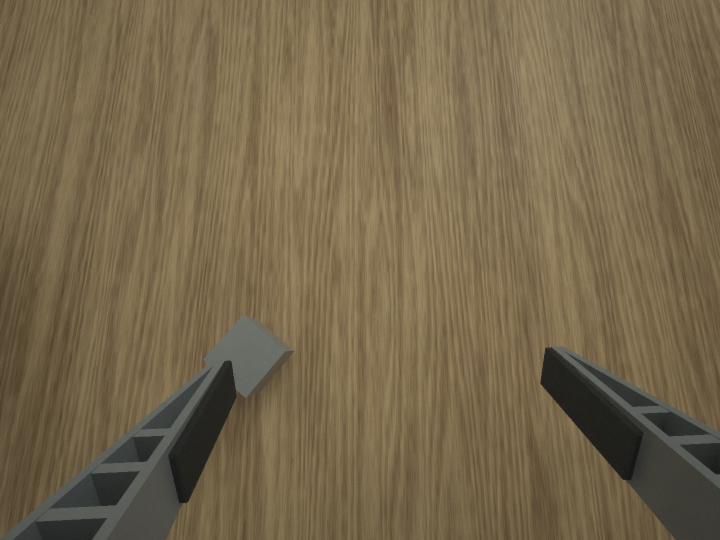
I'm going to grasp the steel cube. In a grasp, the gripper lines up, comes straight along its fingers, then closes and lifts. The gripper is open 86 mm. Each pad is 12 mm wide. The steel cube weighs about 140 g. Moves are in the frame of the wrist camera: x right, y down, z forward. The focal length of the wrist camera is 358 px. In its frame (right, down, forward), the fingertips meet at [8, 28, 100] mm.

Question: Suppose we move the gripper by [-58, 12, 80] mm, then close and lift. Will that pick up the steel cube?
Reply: Yes
